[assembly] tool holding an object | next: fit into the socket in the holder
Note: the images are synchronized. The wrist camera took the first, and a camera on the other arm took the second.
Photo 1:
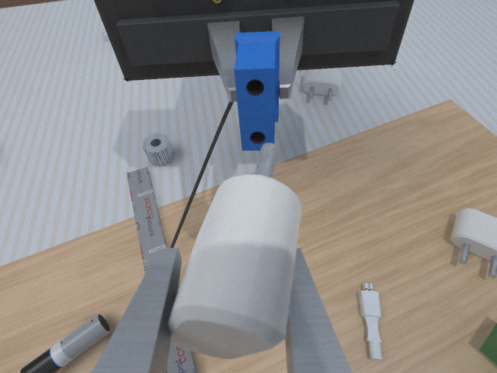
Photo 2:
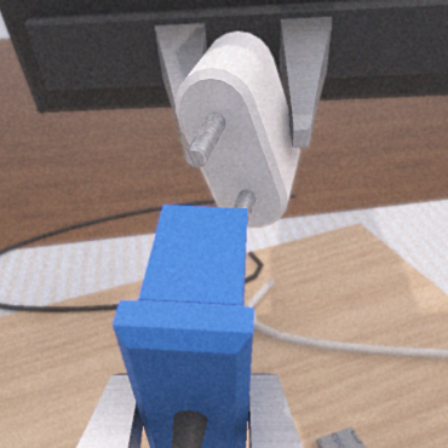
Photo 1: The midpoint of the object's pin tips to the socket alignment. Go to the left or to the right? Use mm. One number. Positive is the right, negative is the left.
-1.4
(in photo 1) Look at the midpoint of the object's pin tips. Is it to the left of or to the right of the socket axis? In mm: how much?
right, 1.4 mm
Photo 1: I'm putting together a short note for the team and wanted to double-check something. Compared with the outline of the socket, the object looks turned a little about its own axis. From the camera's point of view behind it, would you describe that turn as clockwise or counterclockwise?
Clockwise
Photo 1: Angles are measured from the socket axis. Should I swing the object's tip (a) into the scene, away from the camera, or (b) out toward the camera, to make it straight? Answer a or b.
a
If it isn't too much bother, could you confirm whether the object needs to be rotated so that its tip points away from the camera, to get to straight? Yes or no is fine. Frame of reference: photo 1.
Yes
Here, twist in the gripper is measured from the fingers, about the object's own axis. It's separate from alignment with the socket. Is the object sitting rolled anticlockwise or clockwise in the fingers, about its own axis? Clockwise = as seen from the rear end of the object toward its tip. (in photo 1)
clockwise
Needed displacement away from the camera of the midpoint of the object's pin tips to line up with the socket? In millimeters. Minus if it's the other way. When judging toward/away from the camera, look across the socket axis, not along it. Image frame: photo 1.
-1.4
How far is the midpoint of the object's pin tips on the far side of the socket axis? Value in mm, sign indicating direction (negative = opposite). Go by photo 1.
+1.4
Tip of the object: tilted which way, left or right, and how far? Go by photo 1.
8.5° to the right
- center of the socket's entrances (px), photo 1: (256, 114)
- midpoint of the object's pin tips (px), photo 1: (257, 169)
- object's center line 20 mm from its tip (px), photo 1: (241, 232)
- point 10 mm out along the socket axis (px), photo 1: (255, 134)
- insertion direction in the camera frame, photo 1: [0.06, -0.74, 0.67]
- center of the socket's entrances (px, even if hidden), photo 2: (209, 282)
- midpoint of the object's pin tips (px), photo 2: (214, 201)
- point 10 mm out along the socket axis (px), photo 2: (214, 241)
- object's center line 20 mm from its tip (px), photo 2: (236, 153)
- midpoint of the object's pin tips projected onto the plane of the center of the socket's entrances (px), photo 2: (201, 288)
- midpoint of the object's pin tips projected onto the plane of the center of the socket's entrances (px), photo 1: (260, 118)
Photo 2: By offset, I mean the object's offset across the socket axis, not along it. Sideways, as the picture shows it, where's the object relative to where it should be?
Too far left
